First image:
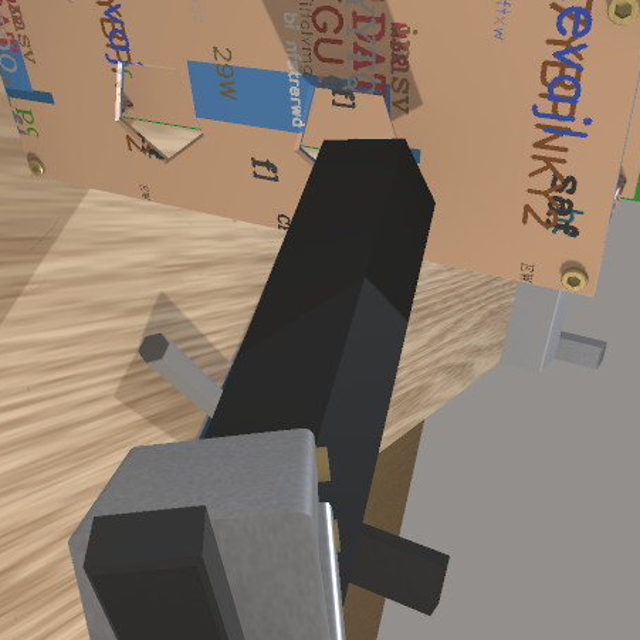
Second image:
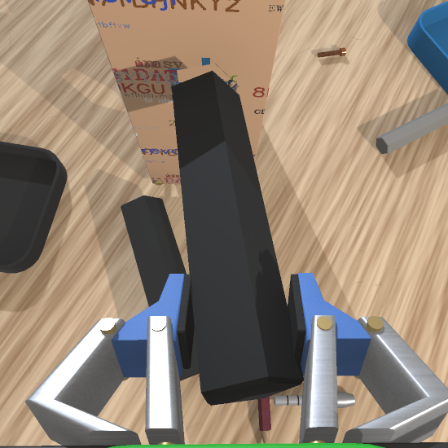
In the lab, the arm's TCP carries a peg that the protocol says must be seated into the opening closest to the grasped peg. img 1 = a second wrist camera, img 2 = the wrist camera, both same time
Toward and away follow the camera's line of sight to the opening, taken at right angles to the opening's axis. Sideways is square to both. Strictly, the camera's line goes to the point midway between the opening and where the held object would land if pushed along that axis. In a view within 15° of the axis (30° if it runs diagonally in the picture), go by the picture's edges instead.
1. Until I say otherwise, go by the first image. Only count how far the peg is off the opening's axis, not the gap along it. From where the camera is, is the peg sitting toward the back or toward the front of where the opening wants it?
front
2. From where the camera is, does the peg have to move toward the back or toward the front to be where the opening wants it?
back
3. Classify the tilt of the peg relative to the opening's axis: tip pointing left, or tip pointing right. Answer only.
Left
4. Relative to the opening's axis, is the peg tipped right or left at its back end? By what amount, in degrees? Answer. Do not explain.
Right, 14.8 degrees
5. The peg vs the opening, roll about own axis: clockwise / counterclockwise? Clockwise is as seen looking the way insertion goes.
Counterclockwise
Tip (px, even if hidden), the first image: (371, 182)
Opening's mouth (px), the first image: (347, 141)
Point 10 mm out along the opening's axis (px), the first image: (332, 156)
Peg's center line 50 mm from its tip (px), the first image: (327, 319)
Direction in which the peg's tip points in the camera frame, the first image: [0.27, -0.73, 0.62]
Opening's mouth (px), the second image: (204, 85)
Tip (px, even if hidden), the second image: (203, 97)
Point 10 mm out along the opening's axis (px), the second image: (204, 100)
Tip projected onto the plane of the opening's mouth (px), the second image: (204, 66)
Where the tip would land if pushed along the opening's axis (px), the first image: (398, 151)
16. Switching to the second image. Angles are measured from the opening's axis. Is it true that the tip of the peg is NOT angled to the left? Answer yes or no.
no
